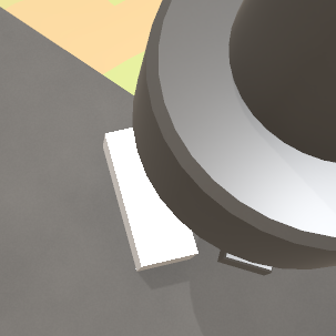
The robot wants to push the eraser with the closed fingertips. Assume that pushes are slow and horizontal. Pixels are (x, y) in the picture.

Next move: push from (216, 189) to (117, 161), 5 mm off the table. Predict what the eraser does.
It slides, and turns counterclockwise by about 40° (seen from above).
